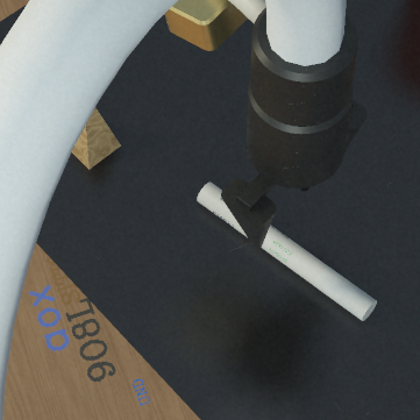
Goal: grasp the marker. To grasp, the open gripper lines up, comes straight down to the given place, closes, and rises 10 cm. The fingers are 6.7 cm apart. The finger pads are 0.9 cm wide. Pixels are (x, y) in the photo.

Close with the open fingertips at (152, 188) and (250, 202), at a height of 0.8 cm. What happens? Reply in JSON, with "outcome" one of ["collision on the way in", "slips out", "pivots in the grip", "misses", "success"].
{"outcome": "slips out"}
